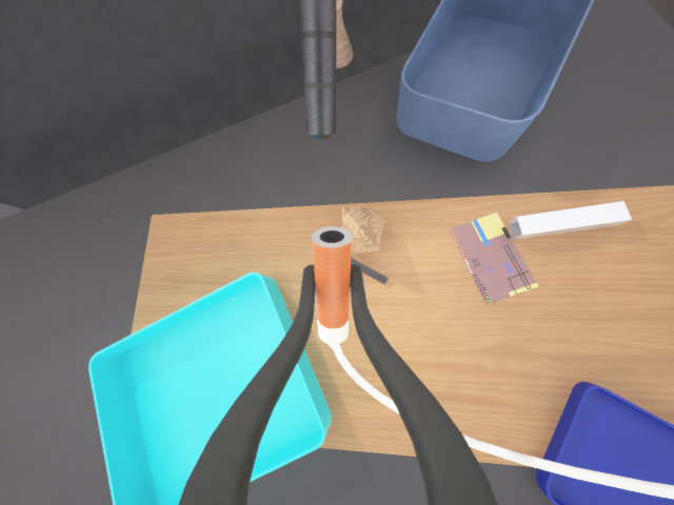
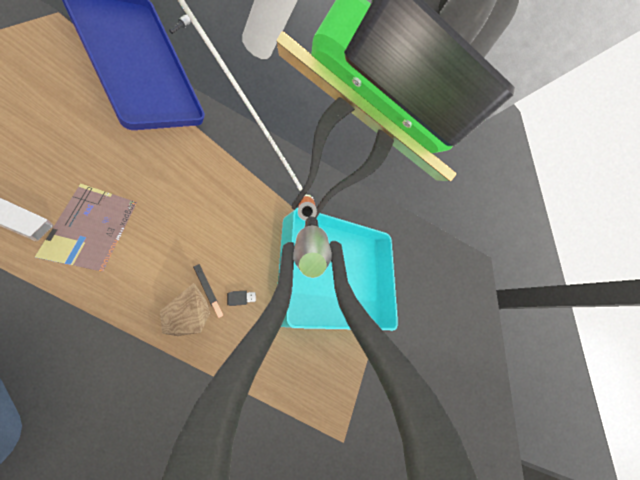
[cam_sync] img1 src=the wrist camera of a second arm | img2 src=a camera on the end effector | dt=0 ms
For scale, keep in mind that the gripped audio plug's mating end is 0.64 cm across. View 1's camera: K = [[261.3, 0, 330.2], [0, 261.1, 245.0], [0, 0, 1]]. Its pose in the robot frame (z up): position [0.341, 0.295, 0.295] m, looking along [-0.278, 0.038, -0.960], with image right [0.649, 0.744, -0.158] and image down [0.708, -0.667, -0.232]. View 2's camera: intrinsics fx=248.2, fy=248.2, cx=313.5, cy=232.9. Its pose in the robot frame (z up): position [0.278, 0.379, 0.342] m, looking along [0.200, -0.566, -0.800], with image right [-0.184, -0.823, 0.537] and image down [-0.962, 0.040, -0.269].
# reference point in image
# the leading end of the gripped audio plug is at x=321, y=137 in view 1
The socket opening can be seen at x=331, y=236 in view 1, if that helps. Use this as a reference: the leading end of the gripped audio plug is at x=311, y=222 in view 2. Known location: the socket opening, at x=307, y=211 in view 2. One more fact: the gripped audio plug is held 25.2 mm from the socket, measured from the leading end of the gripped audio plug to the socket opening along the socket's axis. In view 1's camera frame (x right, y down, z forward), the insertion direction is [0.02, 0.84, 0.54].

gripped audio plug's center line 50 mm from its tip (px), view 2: x=312, y=262
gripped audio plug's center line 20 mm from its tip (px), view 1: x=318, y=15
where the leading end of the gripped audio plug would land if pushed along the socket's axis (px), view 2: x=310, y=212
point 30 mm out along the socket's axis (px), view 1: x=330, y=112
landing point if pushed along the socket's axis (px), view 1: x=324, y=237
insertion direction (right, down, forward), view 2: [-0.04, -0.26, 0.96]
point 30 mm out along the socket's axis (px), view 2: x=307, y=222
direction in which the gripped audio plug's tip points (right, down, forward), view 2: [-0.02, -0.28, 0.96]
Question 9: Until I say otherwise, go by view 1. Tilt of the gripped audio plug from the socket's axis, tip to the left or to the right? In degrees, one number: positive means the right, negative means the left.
-1
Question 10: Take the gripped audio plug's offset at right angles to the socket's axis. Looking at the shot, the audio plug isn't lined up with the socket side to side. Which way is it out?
Left
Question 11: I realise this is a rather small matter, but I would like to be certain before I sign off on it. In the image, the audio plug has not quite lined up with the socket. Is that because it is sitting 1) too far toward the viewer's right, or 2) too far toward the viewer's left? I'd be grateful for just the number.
2
